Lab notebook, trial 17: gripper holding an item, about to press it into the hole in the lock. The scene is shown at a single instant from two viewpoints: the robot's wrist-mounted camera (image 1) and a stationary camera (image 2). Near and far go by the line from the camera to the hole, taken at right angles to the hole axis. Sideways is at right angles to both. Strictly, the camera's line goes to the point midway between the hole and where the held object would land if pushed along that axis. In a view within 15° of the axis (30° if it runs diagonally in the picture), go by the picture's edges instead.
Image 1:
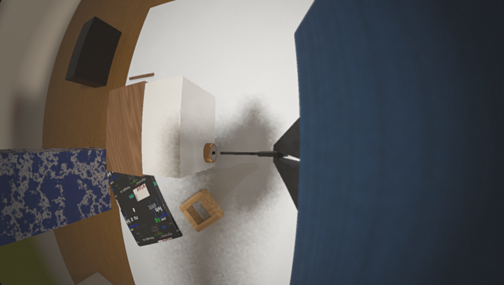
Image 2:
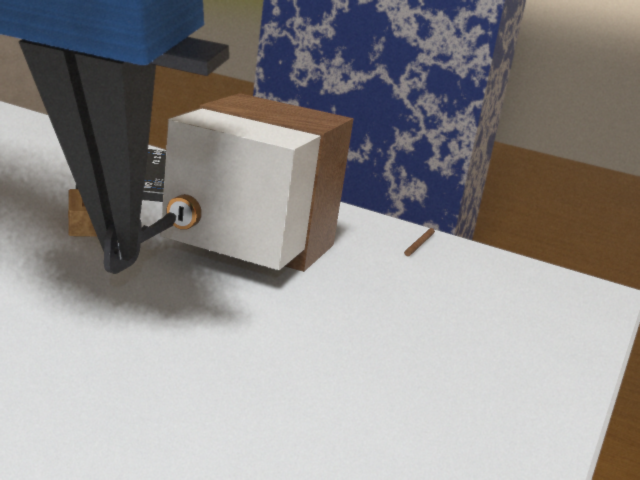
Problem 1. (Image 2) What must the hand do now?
It's lined up and straight, so push it straight in.
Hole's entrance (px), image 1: (213,152)
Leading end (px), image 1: (220,153)
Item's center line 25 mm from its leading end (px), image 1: (248,153)
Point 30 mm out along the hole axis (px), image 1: (246,153)
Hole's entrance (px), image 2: (180,213)
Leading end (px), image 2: (174,217)
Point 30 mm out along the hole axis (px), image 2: (149,230)
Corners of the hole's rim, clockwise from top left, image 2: (179,205), (184,207), (182,221), (177,220)
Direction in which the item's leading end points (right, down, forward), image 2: [0.35, -0.30, 0.89]
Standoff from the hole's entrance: 7 mm
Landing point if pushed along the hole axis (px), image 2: (180,213)
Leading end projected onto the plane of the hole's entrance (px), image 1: (213,152)
